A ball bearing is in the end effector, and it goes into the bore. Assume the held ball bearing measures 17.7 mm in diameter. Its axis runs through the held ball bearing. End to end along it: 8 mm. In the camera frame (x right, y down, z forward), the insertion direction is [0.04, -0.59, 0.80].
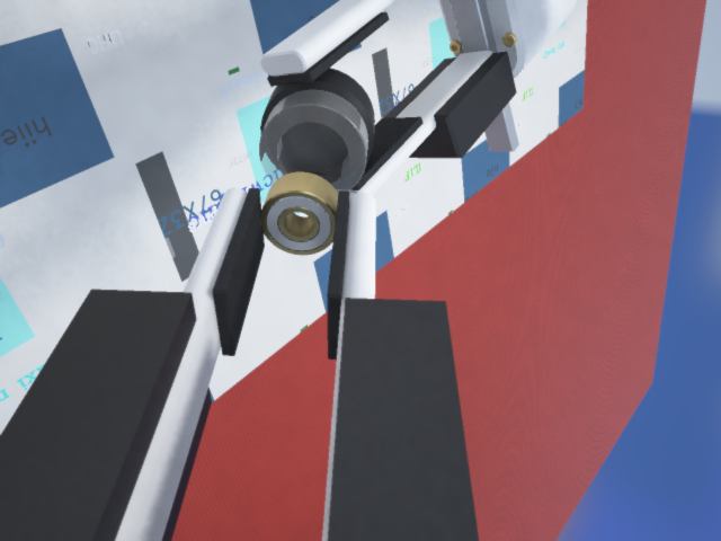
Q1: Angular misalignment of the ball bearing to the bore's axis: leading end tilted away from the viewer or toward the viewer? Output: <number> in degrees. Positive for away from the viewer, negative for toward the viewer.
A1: -1
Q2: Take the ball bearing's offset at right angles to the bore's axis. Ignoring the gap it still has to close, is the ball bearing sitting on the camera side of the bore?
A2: No
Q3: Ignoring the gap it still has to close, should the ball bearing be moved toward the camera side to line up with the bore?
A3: Yes
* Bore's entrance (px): (312, 156)
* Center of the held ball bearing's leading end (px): (303, 204)
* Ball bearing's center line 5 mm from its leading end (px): (300, 216)
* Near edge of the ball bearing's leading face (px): (311, 173)
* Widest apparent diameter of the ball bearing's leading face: 75 px
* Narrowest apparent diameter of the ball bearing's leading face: 62 px
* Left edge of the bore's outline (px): (277, 147)
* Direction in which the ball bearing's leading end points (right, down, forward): [0.06, -0.61, 0.79]
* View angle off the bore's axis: 28 deg
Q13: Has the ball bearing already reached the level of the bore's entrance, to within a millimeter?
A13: No
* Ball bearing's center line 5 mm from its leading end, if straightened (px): (301, 216)
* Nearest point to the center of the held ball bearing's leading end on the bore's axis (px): (305, 186)
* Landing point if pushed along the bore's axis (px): (310, 173)
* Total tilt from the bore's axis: 2 deg
